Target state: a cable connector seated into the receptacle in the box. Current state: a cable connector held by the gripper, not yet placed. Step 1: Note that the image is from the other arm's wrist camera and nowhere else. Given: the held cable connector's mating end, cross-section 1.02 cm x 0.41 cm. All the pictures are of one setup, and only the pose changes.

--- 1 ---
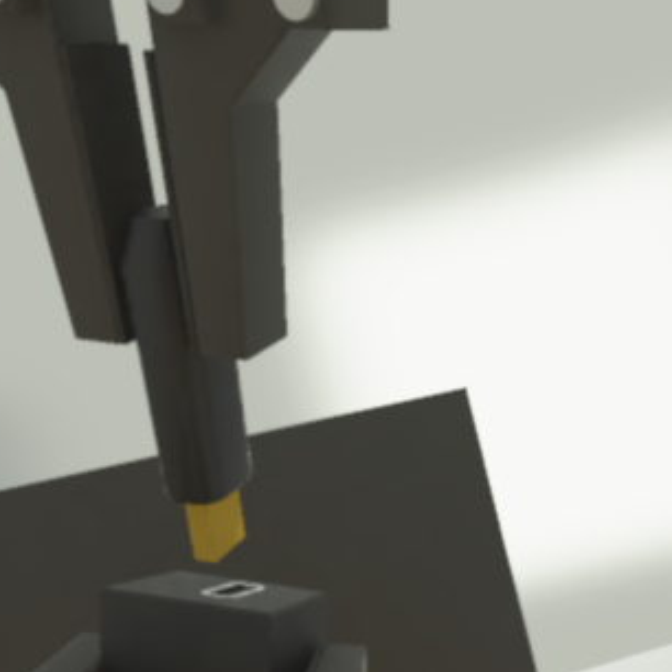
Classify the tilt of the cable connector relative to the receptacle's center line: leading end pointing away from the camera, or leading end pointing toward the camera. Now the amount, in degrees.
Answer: 19 deg away

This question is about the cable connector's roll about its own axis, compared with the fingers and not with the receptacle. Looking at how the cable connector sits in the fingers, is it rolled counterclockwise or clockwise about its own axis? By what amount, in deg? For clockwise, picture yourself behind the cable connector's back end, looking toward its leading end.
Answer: 0 deg

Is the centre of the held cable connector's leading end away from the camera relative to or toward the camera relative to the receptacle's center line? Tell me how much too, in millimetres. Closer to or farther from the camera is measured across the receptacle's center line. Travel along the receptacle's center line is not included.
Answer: 3.7 mm toward

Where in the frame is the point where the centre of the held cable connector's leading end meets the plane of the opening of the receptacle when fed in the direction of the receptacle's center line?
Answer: x=219, y=594

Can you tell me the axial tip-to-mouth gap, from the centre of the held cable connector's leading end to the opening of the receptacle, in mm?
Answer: 7.8

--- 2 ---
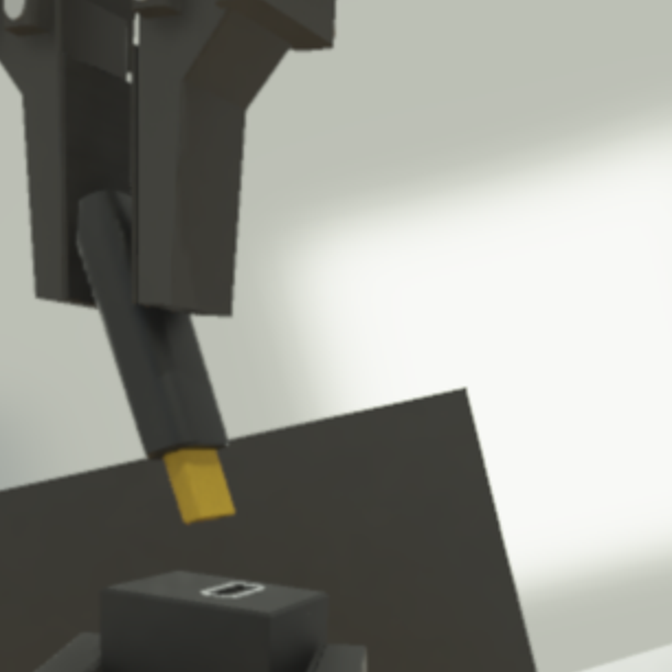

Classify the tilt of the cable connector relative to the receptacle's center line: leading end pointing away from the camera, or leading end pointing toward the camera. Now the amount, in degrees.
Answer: 11 deg toward

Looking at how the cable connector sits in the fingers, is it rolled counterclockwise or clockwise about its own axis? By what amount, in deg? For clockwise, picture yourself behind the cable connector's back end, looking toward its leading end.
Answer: 14 deg counterclockwise

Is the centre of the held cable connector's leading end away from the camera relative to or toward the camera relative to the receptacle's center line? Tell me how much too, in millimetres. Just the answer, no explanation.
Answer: 1.5 mm toward

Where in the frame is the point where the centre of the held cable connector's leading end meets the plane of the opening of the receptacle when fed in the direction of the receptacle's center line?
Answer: x=209, y=590

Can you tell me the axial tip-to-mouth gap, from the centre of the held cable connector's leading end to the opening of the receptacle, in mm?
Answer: 12.2

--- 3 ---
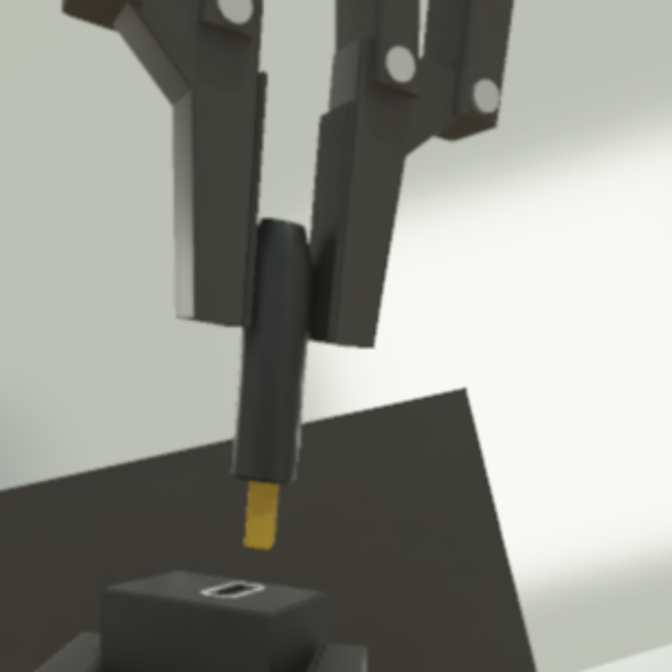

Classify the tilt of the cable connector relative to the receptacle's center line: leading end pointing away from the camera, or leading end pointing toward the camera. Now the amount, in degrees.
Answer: 1 deg away

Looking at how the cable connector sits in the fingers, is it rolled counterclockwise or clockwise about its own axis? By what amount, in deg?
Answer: 22 deg clockwise

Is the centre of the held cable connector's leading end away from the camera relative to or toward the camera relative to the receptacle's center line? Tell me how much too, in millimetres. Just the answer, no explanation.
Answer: 0.2 mm away

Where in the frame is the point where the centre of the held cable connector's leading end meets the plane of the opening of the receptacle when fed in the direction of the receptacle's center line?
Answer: x=258, y=590

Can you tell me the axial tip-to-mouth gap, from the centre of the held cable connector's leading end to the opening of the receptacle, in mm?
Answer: 8.1
